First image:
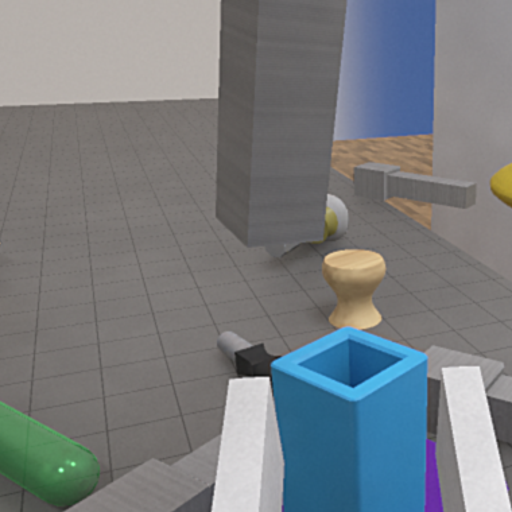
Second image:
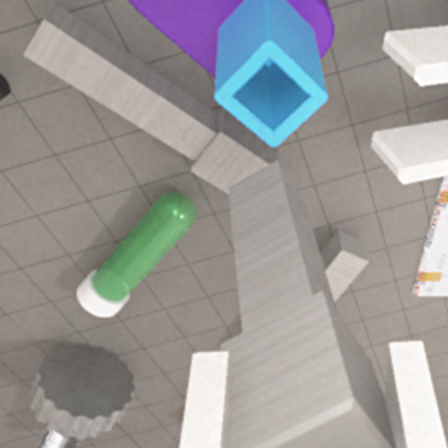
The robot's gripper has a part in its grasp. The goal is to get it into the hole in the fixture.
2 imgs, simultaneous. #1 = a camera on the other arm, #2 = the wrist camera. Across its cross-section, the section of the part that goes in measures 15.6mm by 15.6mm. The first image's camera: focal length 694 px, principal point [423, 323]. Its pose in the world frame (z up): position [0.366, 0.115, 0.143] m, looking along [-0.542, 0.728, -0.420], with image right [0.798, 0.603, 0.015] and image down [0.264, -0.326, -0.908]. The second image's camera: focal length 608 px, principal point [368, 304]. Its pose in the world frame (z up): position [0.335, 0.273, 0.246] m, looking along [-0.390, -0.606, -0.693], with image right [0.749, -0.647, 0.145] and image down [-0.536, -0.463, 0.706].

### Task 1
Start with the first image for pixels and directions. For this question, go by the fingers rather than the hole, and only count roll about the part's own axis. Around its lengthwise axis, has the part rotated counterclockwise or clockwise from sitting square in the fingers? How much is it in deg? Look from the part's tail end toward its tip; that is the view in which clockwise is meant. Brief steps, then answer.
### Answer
Across its tip, its midline runs from [230, 232] to [304, 225]
Square in the fingers, that would run from [227, 225] to [309, 232]
So it's rolled about 27° counterclockwise
Final answer: Counterclockwise, 27°

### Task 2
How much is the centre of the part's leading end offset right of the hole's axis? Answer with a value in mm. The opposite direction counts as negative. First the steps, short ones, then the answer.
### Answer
Tip at [268, 228], hole at [350, 358]
Gap along the axis ≈ 28.2 mm
Pushed straight in, it lands at [279, 356]
Its miss has a component of 70.9 px left
Scale that way ≈ 4.76 px/mm
Offset = 70.9 / 4.76 = 14.9 mm
Final answer: -14.9

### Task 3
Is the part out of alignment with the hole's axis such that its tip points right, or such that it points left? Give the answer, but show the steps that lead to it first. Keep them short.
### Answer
Tip at [268, 228]
30 mm back along its center line: [278, 69]
If it were straight, that would be at [255, 66]
The difference has a component of 23.2 px right
At about 5.76 px/mm, that's 23.2 / 5.76 = 4.0 mm
Its tail end leans asin(4.0 / 30) = 8° that way, so its tip points left
Final answer: Left

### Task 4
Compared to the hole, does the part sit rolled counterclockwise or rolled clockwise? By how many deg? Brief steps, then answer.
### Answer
Across its tip, its midline runs from [230, 232] to [304, 225]
Matched to the hole, that would run from [237, 236] to [298, 221]
So it's rolled about 17° clockwise
Final answer: Clockwise, 17°

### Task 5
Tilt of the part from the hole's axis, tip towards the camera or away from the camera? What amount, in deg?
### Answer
Away, 4°

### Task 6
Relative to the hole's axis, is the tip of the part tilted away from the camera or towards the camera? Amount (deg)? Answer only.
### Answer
Away, 4°

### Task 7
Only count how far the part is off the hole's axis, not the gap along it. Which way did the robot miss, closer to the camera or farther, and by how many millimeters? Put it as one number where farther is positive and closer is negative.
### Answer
+3.2 mm

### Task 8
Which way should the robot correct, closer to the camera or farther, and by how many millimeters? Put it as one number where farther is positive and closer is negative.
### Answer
-3.2 mm
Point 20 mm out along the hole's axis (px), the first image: [347, 270]
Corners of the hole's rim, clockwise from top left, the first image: [295, 361], [348, 335], [404, 356], [352, 385]
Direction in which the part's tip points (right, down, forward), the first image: [-0.16, 0.87, 0.46]
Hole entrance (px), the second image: [271, 98]
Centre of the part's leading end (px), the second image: [267, 195]
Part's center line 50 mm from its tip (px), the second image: [289, 302]
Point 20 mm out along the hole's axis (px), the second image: [274, 132]
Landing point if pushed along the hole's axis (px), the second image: [264, 143]

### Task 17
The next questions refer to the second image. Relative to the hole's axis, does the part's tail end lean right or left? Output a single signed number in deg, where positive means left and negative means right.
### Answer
-4
